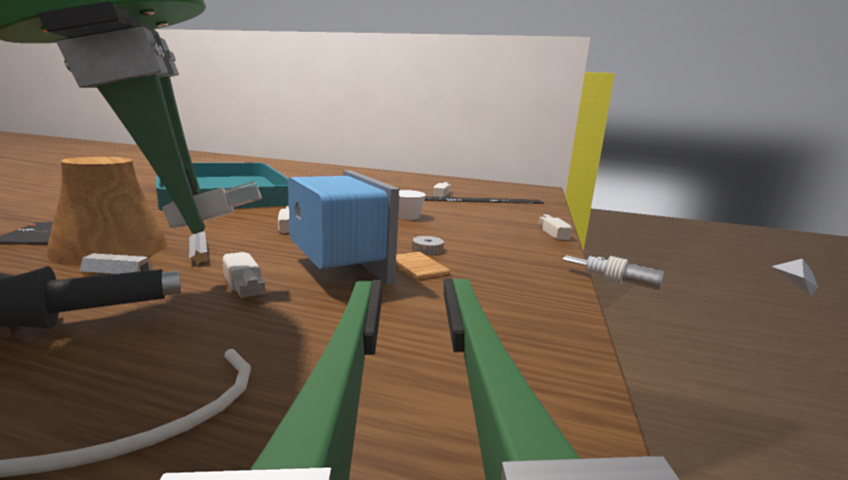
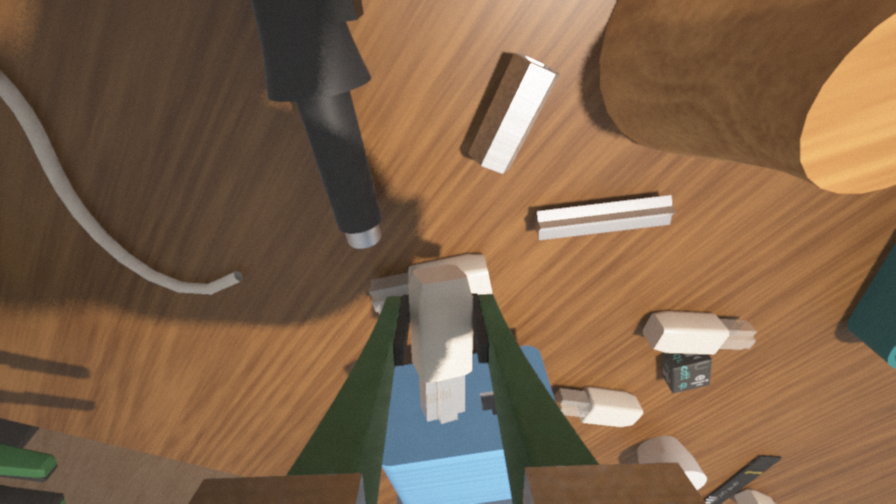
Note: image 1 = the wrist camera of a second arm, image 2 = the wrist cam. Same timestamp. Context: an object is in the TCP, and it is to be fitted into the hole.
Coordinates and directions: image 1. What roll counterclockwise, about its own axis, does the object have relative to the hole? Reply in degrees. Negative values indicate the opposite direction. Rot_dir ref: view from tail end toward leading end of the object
19
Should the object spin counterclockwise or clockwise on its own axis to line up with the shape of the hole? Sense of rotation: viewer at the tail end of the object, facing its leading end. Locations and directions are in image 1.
Clockwise
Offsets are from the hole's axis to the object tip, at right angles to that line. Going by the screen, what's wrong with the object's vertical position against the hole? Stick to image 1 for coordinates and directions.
It's high
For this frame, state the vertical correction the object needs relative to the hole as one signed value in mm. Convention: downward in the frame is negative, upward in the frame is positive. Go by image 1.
-12 mm
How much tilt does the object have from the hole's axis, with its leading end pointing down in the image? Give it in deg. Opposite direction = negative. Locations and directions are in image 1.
-14
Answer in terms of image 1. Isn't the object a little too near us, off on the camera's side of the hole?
Yes
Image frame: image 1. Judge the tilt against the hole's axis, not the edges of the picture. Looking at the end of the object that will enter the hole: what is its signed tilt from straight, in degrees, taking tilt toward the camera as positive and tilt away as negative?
14°
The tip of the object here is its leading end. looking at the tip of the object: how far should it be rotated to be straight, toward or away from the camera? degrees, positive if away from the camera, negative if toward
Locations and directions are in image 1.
+14°
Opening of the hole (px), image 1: (297, 211)
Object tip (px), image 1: (258, 191)
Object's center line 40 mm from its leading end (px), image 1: (176, 215)
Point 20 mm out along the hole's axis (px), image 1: (262, 214)
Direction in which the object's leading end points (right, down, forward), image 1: [0.91, -0.32, 0.27]
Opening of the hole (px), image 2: (497, 399)
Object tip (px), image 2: (442, 409)
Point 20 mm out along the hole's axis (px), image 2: (491, 364)
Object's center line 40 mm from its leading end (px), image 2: (439, 285)
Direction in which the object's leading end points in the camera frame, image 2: [0.01, 0.95, 0.32]
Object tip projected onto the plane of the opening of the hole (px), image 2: (456, 450)
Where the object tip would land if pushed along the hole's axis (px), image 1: (305, 189)
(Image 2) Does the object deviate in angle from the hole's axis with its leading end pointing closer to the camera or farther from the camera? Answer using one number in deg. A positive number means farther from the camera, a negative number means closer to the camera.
-16
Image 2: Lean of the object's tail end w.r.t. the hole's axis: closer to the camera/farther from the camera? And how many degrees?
Farther, 16 degrees
